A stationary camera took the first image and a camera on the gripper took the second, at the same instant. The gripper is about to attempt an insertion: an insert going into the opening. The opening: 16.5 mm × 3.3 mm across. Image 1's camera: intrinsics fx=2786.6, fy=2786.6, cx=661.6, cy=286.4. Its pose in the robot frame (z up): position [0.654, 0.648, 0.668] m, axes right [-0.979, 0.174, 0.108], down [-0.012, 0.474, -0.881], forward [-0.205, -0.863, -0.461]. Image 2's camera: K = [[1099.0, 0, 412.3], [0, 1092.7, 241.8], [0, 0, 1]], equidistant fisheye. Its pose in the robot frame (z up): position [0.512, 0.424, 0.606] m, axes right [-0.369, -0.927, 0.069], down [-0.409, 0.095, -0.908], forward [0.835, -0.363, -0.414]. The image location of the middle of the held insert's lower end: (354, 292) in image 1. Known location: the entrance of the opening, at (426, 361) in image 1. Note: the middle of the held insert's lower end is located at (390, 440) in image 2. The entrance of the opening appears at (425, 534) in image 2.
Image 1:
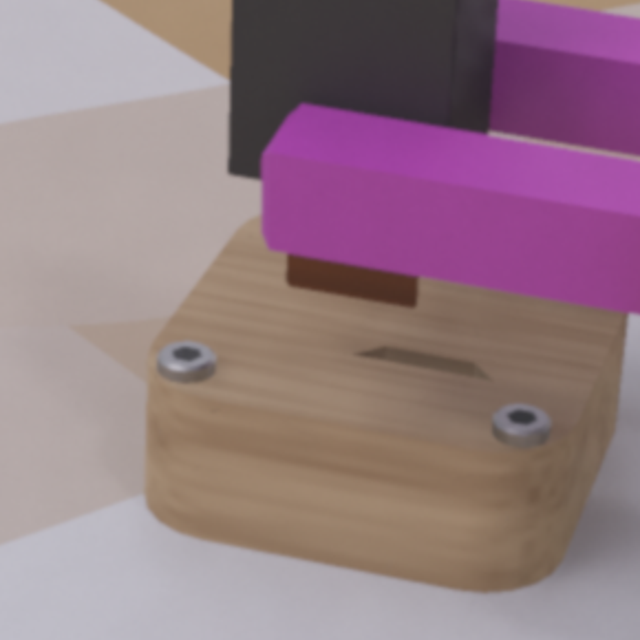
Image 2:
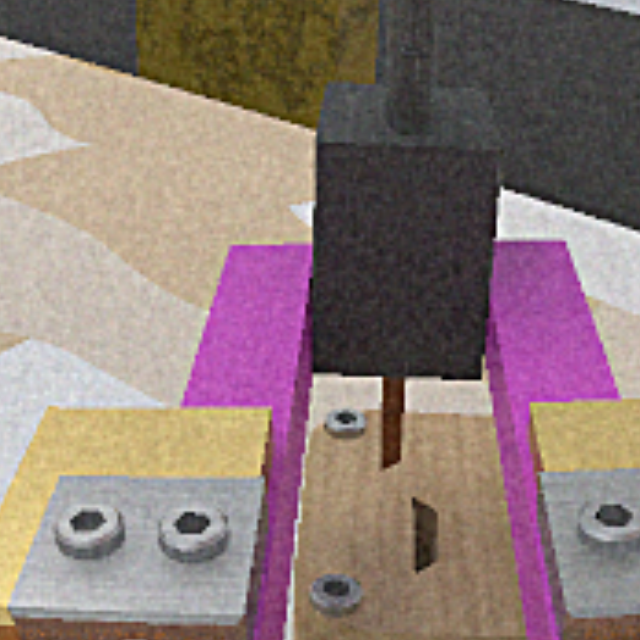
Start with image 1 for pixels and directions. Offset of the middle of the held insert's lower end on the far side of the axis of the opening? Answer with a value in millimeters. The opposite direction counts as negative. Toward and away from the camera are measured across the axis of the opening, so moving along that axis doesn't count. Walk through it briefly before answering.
Image 1: leading end at (354, 292), opening at (426, 361)
Image 2: leading end at (390, 440), opening at (425, 534)
Let g be the gap along the axis, d the offset away from image 1's camera, and s the offset to the right in image 1
s ≈ -8.6 mm
In image 1 it looks 6.9 mm out along the axis: 0.87 g + 0.49 d + 0.01 s = 6.9
In image 2 it looks -6.0 mm across the axis (right is positive): 0.95 d + 0.32 s = -6.0
Solving: g = 10.0 mm, d = -3.4 mm
Answer: -3.4
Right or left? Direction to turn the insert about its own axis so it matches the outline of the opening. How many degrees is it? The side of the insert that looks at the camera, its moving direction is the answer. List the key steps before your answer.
Across its leading end, its midline runs from (295, 282) to (413, 303)
Matched to the opening, that would run from (295, 282) to (413, 303)
So it's rolled about 0°
Answer: 0°
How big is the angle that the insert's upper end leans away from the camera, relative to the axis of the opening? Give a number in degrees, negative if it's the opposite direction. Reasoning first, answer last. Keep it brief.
If it were straight, the insert would be seen about 62° from end-on
It's seen about 61° from end-on
Its upper end leans 62 - 61 = 1° towards the camera, so its leading end points away from the camera
Answer: -1
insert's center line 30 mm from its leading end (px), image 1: (366, 44)
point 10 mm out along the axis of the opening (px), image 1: (432, 283)
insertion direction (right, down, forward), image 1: [-0.11, 0.88, 0.46]
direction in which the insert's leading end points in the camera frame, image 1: [-0.10, 0.87, 0.48]
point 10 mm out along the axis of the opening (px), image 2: (431, 475)
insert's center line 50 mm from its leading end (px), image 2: (409, 79)
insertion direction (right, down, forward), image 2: [-0.07, 0.91, 0.41]
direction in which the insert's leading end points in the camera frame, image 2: [-0.05, 0.91, 0.41]
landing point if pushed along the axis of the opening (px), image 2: (386, 498)
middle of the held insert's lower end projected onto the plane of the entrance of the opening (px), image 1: (349, 370)
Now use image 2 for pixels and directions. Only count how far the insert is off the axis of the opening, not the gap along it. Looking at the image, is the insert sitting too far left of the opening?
Yes
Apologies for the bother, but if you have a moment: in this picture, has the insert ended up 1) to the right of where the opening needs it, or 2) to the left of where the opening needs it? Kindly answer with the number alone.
2
